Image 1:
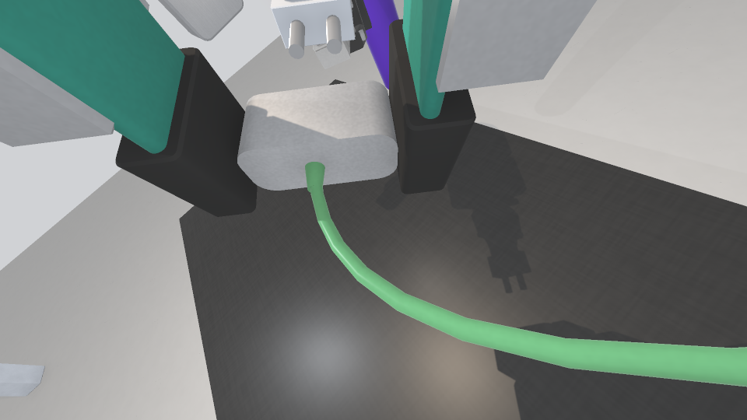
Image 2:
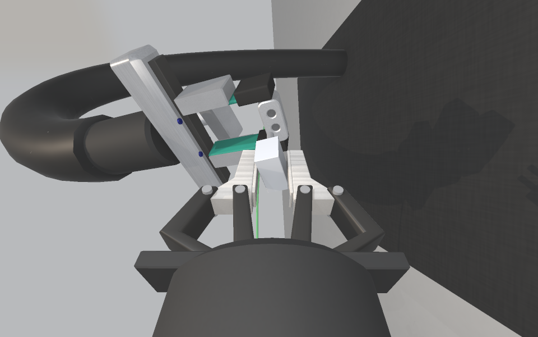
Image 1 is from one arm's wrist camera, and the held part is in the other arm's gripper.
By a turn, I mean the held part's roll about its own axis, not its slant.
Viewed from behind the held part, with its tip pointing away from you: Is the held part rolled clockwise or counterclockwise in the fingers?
Counterclockwise
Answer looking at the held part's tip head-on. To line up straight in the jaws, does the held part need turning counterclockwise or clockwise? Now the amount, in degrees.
Counterclockwise, 16.2°
